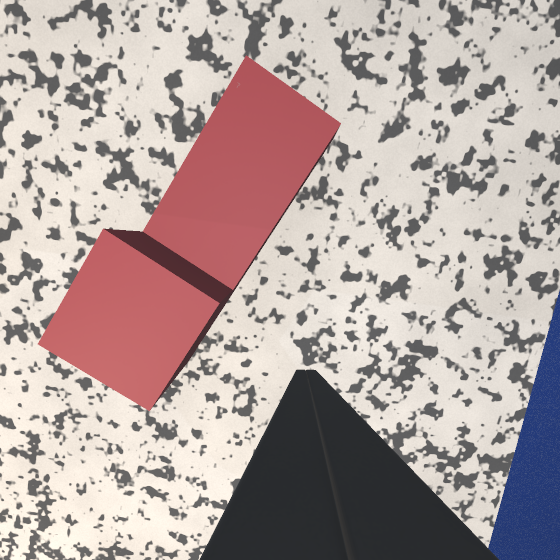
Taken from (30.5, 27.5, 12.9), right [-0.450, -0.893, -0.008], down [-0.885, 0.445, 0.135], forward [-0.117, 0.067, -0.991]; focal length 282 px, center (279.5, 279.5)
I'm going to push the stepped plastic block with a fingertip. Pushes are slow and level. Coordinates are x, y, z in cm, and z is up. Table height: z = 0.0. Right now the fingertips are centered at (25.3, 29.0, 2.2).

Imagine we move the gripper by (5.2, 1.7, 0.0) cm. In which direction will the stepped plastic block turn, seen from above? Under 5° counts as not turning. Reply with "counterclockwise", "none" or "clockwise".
none

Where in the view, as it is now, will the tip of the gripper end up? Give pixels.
(205, 279)
